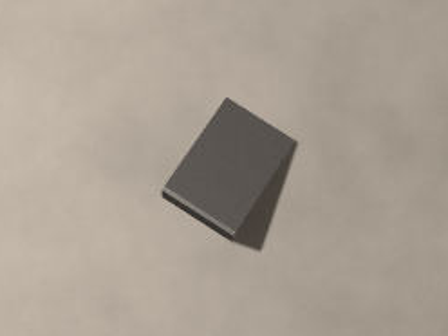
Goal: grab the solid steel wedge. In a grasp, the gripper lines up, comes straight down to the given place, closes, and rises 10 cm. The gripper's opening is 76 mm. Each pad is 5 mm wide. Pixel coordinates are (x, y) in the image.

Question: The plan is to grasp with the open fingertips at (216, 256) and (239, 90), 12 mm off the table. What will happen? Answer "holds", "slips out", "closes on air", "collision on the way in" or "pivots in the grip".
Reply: slips out
